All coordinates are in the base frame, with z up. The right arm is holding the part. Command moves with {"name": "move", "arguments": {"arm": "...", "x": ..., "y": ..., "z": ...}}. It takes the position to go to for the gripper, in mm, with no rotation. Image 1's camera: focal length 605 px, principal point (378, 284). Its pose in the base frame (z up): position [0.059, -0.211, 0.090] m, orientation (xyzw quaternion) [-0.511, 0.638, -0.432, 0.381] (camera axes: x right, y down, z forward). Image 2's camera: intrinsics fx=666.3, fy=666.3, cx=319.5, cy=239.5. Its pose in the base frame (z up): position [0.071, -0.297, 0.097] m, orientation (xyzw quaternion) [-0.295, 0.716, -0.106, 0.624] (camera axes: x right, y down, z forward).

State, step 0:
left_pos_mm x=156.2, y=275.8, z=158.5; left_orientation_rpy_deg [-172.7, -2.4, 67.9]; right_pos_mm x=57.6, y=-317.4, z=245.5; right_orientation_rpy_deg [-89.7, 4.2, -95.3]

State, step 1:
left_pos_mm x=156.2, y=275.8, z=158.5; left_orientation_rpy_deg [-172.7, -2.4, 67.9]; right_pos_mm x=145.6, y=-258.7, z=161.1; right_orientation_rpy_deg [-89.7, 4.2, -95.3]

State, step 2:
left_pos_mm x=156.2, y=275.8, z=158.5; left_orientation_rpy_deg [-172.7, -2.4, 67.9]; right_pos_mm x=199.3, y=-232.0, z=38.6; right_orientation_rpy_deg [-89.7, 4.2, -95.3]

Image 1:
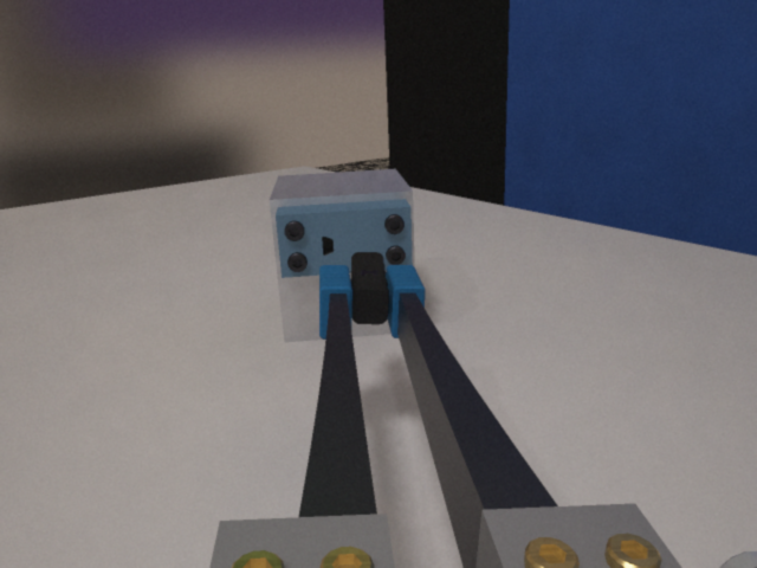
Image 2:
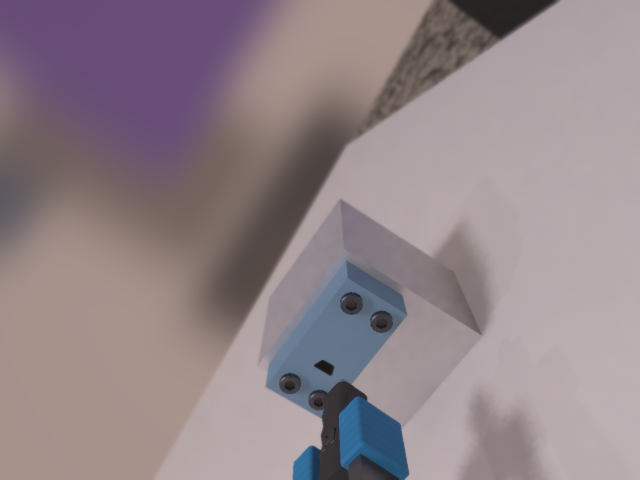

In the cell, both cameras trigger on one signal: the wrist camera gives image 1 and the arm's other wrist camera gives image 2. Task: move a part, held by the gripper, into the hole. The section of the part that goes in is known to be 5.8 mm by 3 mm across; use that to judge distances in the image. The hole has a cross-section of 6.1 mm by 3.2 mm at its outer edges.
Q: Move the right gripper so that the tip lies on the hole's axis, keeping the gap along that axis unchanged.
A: {"name": "move", "arguments": {"arm": "right", "x": 200.3, "y": -221.4, "z": 37.3}}
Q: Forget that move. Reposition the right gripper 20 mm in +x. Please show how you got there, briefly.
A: Now at x=199.3, y=-232.0, z=38.6
Move by x=20.0, y=0.0, z=0.0
x: 199.3 + 20.0 = 219.3
y: -232.0 + 0.0 = -232.0
z: 38.6 + 0.0 = 38.6
Final answer: {"name": "move", "arguments": {"arm": "right", "x": 219.3, "y": -232.0, "z": 38.6}}
